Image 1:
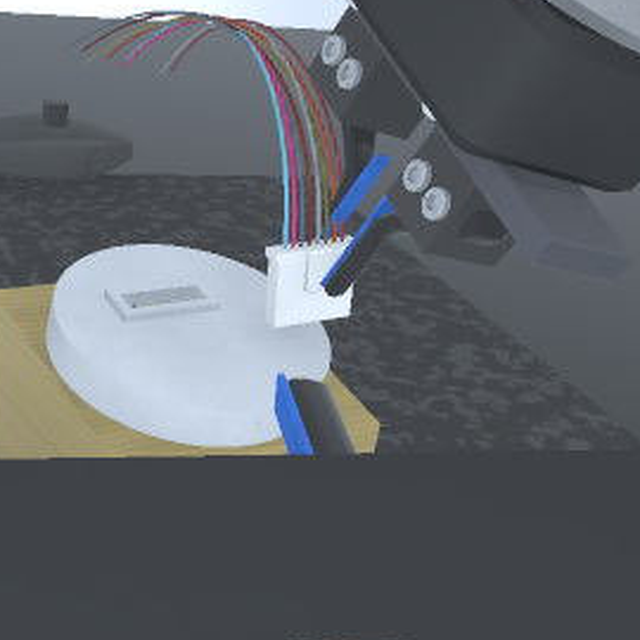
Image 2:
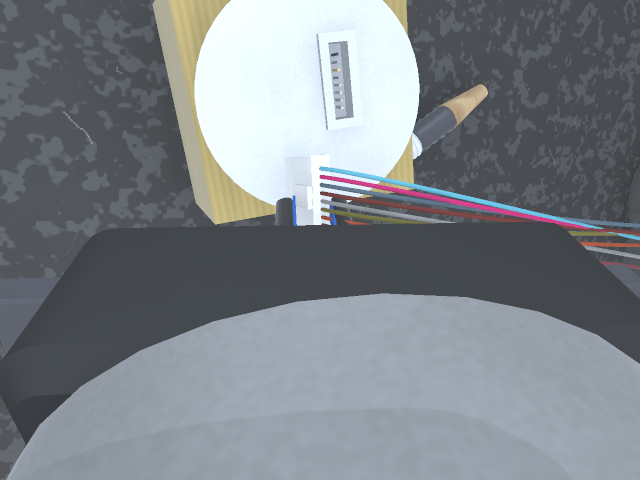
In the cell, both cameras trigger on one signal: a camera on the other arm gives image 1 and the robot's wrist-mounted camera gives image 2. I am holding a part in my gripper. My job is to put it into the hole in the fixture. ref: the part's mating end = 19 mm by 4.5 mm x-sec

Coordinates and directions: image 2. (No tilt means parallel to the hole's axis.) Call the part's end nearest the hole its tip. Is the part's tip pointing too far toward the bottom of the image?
Yes

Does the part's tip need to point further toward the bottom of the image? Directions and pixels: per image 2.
No

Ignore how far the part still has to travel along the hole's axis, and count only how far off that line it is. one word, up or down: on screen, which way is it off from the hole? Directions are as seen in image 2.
down

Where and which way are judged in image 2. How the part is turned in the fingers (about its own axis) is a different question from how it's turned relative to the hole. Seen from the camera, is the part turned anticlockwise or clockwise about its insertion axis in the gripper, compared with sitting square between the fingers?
Anticlockwise

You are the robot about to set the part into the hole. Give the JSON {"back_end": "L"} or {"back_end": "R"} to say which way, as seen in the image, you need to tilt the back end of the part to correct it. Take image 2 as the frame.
{"back_end": "L"}

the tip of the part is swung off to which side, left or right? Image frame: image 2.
left

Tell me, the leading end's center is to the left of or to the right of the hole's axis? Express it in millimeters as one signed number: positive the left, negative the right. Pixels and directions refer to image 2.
14.2

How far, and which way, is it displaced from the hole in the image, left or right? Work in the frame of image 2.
14.2 mm left

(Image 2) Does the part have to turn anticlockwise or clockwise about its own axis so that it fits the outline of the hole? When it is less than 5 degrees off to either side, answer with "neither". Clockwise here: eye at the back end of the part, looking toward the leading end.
anticlockwise

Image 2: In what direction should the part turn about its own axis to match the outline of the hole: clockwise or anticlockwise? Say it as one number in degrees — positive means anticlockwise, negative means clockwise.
7
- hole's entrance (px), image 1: [163, 296]
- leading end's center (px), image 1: [307, 319]
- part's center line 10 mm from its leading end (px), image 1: [310, 276]
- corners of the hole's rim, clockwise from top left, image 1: [119, 294], [195, 285], [206, 298], [130, 307]
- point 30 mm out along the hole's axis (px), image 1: [194, 175]
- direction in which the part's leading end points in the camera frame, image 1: [-0.01, 0.85, 0.53]
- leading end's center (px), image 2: [293, 191]
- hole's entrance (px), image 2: [341, 81]
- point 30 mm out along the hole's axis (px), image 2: [381, 79]
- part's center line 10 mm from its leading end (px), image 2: [308, 194]
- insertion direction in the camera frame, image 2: [-0.24, -0.31, 0.92]
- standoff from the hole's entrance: 2.2 mm
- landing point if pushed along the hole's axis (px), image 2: [292, 189]
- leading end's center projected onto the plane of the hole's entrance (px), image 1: [304, 326]
